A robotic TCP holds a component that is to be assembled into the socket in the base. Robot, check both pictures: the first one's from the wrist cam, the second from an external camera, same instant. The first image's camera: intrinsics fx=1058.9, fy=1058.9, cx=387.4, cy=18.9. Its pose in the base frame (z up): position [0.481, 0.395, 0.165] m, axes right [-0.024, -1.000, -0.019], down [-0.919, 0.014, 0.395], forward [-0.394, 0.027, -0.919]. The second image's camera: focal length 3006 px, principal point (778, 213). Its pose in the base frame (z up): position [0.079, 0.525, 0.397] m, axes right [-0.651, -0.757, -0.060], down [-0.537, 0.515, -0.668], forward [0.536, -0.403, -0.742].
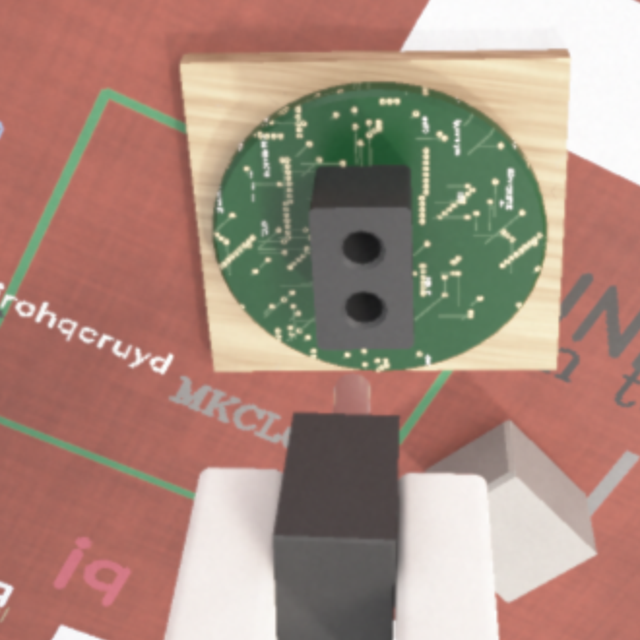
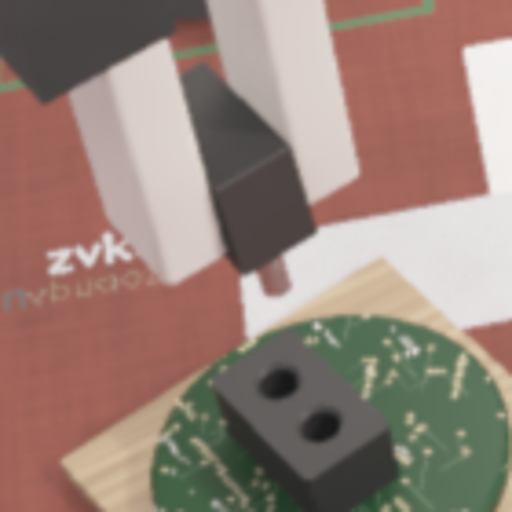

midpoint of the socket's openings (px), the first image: (362, 280)
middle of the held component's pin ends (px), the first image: (352, 423)
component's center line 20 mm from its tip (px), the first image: (341, 543)
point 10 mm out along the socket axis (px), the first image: (360, 320)
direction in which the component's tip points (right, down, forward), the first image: [0.03, -0.36, 0.93]
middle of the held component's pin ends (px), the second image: (256, 266)
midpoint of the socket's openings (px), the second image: (298, 402)
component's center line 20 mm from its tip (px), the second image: (226, 175)
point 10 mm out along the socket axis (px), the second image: (287, 363)
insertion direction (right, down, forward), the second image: [0.06, 0.67, 0.74]
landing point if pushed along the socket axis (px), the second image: (294, 398)
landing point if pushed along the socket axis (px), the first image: (362, 275)
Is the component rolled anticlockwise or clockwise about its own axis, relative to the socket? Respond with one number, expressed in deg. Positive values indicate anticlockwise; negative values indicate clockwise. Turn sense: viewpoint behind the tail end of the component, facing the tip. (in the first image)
-2.2
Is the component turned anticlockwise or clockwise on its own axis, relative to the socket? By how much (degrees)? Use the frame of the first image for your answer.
clockwise, 2.2 deg
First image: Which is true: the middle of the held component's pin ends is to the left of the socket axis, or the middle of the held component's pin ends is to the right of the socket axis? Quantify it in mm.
0 mm
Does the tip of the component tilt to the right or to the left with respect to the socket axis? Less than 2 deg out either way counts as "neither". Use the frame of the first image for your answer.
neither
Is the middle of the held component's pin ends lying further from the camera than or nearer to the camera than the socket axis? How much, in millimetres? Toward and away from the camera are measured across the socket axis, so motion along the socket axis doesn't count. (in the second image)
further, 1 mm
